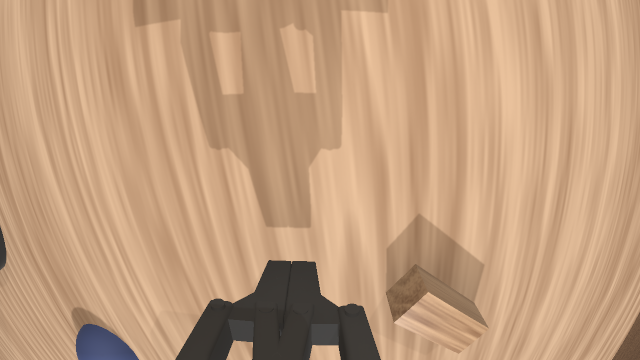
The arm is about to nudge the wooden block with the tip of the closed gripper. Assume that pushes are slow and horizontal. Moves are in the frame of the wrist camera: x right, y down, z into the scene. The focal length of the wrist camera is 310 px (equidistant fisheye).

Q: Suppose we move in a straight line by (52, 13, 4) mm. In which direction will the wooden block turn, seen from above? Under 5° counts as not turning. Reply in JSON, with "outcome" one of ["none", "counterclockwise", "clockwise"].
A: {"outcome": "clockwise"}
